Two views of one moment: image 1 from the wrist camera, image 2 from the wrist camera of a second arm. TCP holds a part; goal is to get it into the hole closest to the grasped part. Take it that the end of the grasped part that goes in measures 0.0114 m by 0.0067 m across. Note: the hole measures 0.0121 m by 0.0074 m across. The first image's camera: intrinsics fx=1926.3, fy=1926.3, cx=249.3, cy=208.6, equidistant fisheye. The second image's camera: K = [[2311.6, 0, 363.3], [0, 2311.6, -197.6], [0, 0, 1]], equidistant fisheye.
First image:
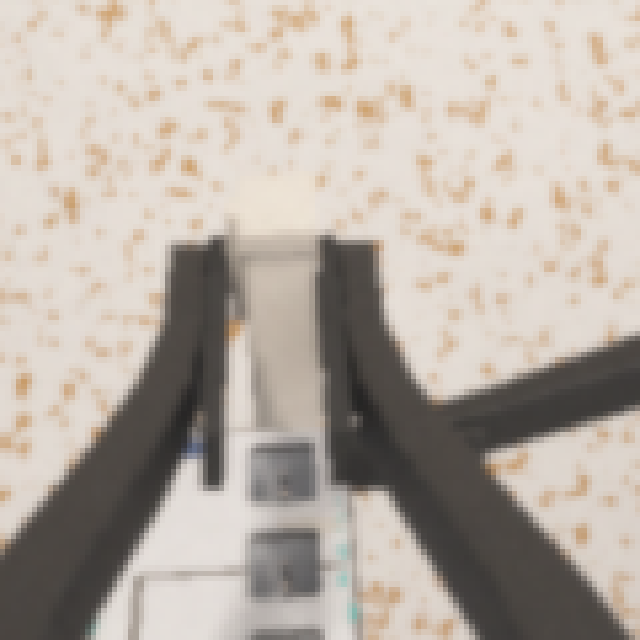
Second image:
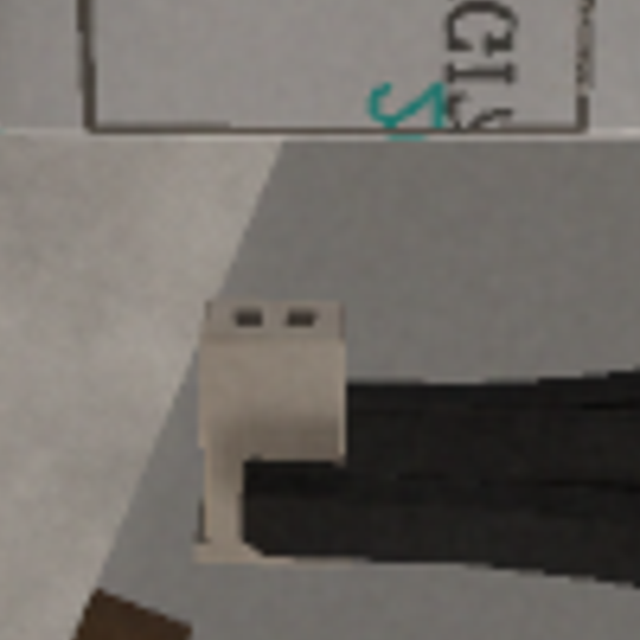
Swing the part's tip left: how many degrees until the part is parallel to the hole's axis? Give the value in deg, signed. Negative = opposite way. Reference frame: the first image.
-1
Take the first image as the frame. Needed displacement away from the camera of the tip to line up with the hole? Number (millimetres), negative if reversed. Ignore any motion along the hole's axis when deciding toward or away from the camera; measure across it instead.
-1.9
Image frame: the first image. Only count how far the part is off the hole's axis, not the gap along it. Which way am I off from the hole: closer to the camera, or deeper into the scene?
Deeper into the scene.
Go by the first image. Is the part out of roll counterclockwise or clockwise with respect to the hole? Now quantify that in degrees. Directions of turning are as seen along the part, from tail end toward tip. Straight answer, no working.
0°
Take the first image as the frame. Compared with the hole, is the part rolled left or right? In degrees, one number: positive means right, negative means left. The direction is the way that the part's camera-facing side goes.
0
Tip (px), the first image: [288, 401]
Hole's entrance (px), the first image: [284, 562]
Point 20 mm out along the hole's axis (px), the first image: [271, 400]
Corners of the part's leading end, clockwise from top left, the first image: [254, 373], [320, 370], [323, 430], [254, 434]
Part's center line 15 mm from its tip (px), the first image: [280, 267]
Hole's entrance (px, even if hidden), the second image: [296, 101]
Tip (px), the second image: [274, 318]
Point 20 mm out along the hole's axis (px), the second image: [299, 324]
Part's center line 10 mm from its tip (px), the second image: [274, 422]
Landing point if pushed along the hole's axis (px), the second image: [270, 110]
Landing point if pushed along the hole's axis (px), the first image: [299, 550]
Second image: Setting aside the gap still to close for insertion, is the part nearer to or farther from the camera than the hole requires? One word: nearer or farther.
nearer
